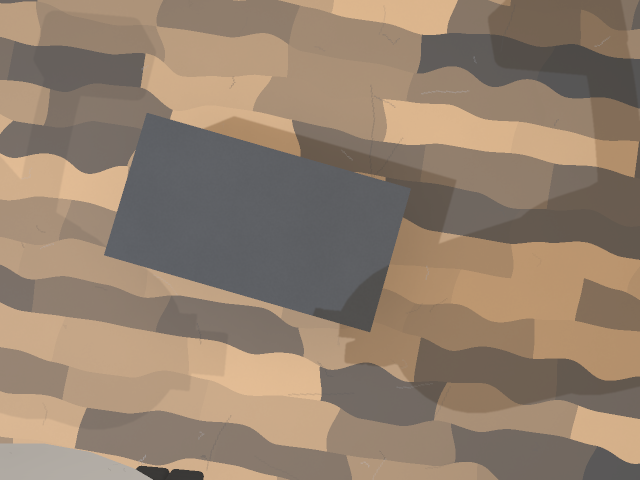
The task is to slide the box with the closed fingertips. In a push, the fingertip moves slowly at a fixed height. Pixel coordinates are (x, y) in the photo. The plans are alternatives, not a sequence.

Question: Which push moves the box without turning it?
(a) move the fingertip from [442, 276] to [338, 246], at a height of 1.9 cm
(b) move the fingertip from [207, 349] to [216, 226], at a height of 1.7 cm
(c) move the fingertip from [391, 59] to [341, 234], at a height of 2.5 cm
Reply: (a)
